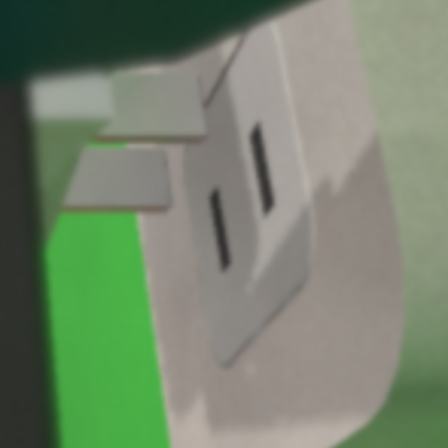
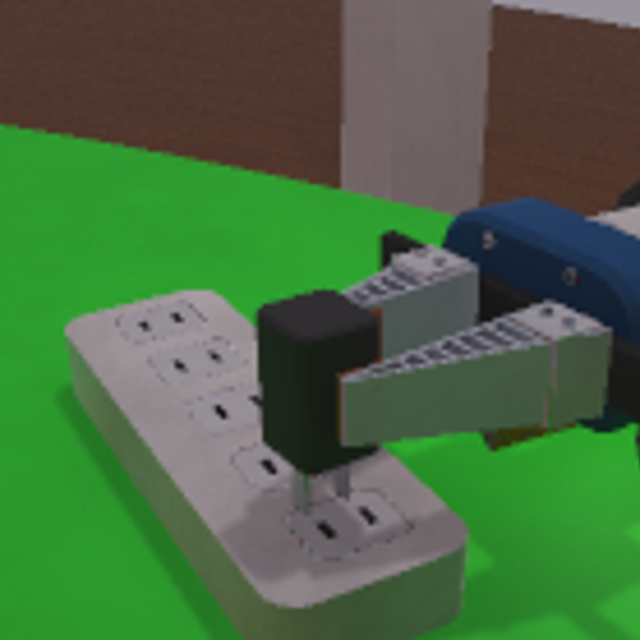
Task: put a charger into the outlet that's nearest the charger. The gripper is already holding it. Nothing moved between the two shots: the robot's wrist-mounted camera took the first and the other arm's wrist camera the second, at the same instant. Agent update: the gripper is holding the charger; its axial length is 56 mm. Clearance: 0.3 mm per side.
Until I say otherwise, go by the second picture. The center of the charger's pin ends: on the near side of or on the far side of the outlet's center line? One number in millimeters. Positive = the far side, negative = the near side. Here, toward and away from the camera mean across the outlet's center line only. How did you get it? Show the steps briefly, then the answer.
The second picture: tip at (322, 504), outlet at (347, 522)
The first picture: tip at (185, 145), outlet at (239, 200)
Let g be the gap along the axis, d the offset away from the second picture's camera, and s the offset to the right in the second picture
s ≈ -6.7 mm
In the second picture it looks 5.0 mm out along the axis: 0.79 g + 0.61 d + 0.01 s = 5.0
In the first picture it looks -5.3 mm across the axis (down is positive): -0.99 d + 0.1 s = -5.3
Solving: g = 2.8 mm, d = 4.7 mm
=> 4.7
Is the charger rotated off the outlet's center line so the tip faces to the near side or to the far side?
Near side
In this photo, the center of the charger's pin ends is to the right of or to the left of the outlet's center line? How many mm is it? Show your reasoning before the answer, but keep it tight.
Tip at (322, 504), outlet at (347, 522)
Gap along the axis ≈ 2.8 mm
Pushed straight in, it lands at (322, 512)
Its miss has a component of 25.1 px left
Scale that way ≈ 3.73 px/mm
Offset = 25.1 / 3.73 = 6.7 mm
=> Left, 6.7 mm
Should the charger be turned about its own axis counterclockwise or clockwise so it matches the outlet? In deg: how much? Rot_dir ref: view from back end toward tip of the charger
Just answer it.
Clockwise, 5 degrees
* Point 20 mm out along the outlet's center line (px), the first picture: (11, 212)
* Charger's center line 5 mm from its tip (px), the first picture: (130, 145)
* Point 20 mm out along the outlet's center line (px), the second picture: (347, 460)
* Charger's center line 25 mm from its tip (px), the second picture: (319, 422)
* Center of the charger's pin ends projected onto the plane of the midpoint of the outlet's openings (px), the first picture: (215, 144)
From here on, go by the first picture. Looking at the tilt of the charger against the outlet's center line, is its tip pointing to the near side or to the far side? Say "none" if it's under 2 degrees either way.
none
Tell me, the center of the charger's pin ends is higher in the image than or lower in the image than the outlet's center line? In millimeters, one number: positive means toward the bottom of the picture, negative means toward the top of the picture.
-5.1
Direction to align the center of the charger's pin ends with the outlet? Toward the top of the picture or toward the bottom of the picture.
Down
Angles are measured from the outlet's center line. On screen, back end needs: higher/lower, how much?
Lower, 3°
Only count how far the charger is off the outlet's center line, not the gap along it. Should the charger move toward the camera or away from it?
toward
